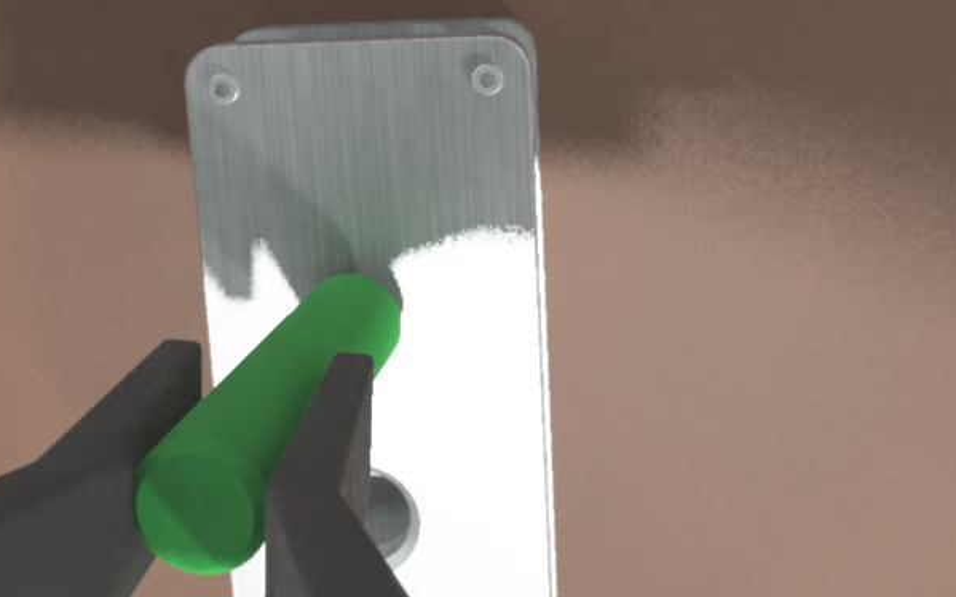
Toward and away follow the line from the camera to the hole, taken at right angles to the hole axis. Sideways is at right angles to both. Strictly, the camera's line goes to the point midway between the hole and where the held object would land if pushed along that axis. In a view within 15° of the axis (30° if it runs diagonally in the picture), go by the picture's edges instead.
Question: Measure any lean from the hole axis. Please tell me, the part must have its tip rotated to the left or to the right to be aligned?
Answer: To the left.
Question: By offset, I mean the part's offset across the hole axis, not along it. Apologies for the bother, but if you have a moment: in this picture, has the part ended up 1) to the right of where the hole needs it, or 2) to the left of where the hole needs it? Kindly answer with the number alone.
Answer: 2
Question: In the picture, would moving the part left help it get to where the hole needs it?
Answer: No
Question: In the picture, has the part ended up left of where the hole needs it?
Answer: Yes
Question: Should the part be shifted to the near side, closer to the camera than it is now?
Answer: No
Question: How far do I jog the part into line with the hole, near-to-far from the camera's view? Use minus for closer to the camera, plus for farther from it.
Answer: +28.9 mm
